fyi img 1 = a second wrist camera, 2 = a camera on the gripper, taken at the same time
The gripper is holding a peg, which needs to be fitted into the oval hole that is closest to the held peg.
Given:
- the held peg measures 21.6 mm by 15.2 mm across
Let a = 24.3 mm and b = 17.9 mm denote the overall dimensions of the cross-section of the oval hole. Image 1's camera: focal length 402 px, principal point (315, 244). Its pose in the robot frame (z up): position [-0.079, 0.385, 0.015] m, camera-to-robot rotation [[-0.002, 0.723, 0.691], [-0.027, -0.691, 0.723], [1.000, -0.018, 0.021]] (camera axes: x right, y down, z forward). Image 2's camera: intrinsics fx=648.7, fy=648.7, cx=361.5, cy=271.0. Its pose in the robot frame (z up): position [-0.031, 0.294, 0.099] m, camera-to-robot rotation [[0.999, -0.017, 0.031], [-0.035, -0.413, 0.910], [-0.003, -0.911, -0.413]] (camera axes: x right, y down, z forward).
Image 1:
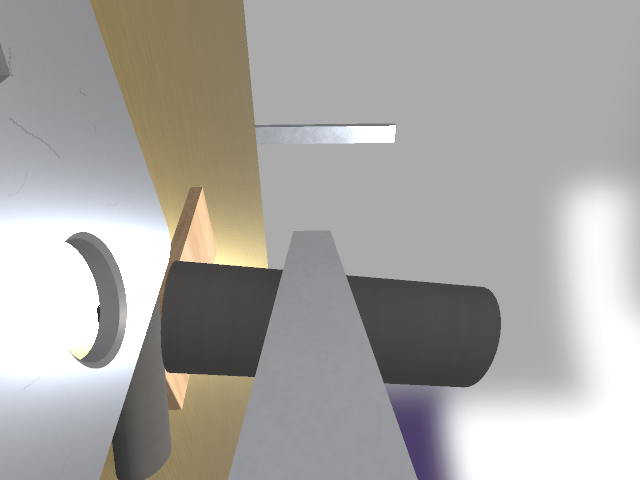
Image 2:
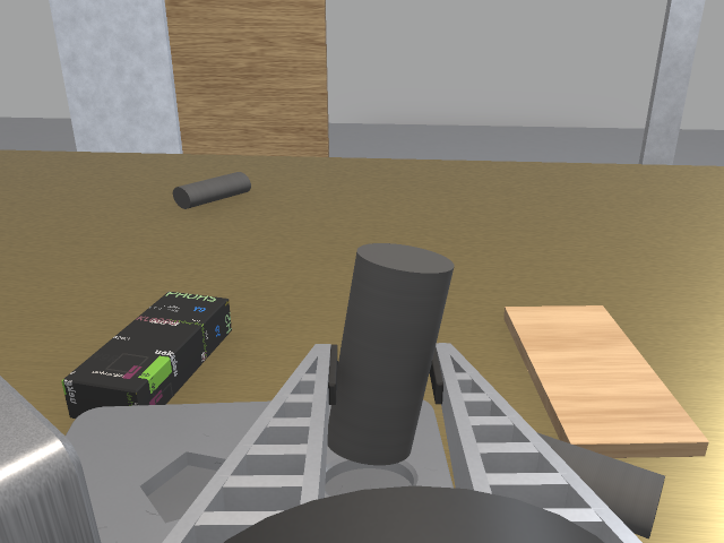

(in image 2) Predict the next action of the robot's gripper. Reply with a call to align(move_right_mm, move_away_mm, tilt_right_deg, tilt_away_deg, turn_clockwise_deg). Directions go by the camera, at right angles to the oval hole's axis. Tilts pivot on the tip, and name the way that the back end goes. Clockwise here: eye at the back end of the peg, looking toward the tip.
align(-0.1, 3.7, -9, -1, -2)
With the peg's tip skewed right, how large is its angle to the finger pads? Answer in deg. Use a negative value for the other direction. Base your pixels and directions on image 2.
-9.1
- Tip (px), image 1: (173, 317)
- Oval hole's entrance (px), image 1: (95, 301)
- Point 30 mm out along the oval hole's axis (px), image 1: (274, 298)
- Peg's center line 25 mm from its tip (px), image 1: (325, 328)
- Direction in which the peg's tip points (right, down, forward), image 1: [-0.99, -0.09, -0.13]
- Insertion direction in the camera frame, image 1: [-1.00, 0.02, -0.02]
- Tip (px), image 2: (368, 444)
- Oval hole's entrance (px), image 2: (368, 477)
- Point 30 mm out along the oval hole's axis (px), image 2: (368, 381)
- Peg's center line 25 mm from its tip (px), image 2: (385, 359)
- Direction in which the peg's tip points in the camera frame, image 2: [-0.16, 0.90, 0.40]
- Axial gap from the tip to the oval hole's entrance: 14 mm
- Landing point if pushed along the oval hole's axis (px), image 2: (368, 487)
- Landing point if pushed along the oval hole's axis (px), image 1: (87, 319)
